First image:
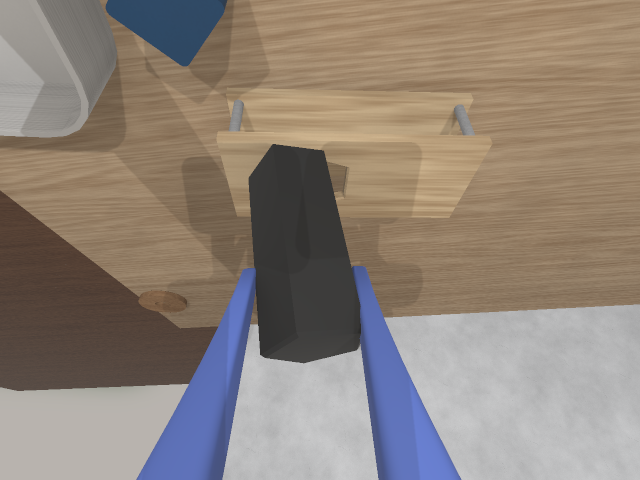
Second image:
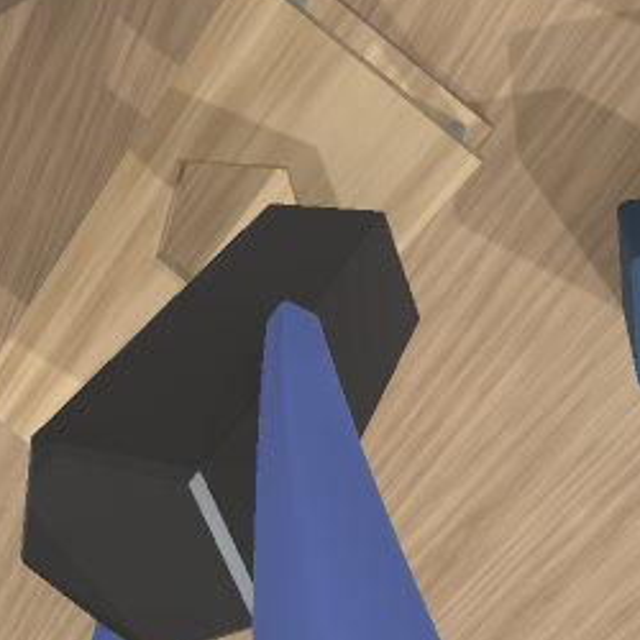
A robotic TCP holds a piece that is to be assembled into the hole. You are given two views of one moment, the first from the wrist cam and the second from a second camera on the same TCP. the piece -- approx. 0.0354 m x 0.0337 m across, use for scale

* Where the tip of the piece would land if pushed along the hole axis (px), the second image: x=342, y=260
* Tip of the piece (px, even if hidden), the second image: x=330, y=278
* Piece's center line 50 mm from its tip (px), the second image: x=225, y=424

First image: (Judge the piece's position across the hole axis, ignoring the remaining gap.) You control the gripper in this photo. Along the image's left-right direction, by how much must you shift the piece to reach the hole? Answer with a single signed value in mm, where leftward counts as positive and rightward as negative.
-12.2 mm

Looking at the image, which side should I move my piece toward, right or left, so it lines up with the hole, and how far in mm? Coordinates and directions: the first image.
Right, 12.2 mm

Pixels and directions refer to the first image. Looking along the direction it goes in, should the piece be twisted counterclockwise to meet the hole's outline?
No.

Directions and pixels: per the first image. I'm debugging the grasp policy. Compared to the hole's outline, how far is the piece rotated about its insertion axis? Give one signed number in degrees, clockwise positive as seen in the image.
-2°

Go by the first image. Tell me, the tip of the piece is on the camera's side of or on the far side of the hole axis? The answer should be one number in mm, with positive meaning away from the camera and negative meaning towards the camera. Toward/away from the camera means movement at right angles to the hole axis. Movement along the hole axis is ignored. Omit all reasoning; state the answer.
-20.1

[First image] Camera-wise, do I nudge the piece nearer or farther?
farther
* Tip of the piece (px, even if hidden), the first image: x=290, y=170
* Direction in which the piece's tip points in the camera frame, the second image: [0.38, -0.47, 0.80]
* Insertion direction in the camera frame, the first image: [-0.02, -0.84, 0.55]
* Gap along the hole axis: 11.0 mm

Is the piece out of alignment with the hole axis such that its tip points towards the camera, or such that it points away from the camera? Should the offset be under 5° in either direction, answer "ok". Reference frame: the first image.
ok
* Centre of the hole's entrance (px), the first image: x=315, y=183

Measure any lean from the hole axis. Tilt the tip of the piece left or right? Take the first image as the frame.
Right
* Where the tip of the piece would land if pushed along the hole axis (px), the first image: x=290, y=153
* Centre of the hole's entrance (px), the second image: x=232, y=240
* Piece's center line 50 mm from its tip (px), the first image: x=305, y=269

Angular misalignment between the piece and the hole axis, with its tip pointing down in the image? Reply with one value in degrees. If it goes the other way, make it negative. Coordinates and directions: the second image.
-6
